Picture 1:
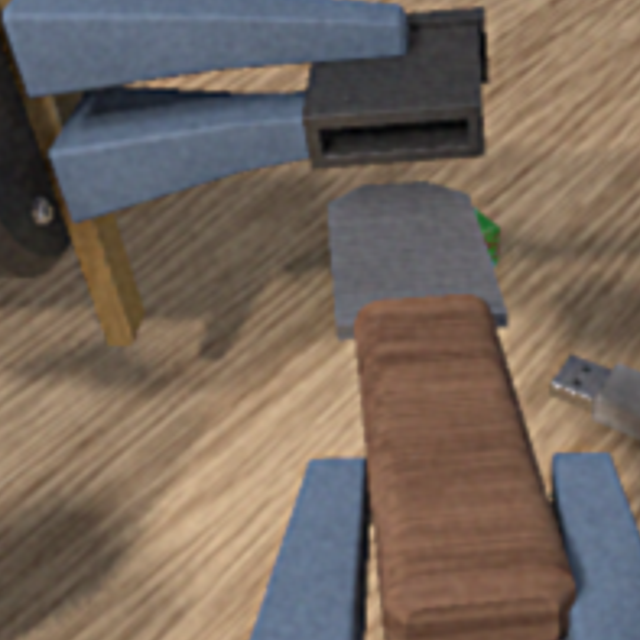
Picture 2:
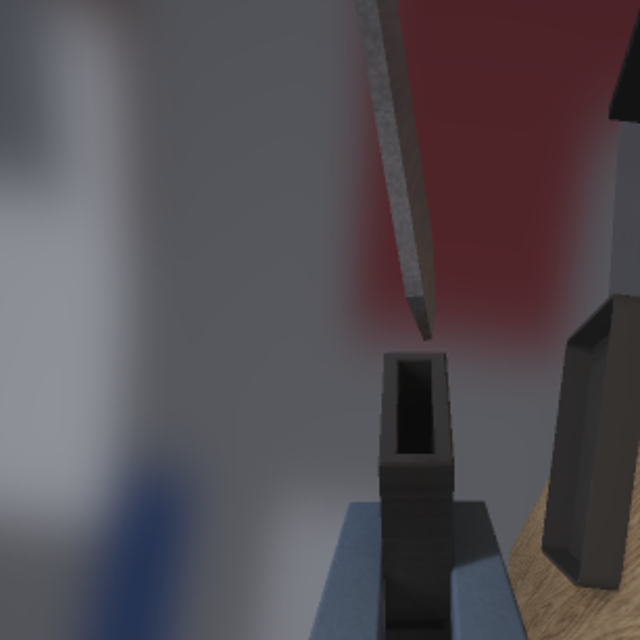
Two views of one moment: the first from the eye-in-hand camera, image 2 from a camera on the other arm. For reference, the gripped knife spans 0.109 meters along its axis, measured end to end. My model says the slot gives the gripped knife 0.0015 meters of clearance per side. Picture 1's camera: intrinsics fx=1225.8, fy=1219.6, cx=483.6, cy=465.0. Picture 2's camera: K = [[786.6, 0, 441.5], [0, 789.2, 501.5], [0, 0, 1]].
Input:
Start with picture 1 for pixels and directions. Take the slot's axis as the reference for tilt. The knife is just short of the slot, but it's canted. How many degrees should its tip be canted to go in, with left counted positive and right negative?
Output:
-5°
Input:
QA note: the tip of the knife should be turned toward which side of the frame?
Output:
Right
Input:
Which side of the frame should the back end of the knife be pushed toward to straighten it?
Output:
Left
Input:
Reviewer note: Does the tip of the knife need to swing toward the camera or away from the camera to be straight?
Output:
The tip needs to swing 10° toward the camera.
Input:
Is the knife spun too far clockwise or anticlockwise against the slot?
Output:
clockwise
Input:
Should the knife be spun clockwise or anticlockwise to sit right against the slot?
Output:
anticlockwise
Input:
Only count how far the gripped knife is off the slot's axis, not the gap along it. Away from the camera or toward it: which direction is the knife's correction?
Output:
Toward the camera.
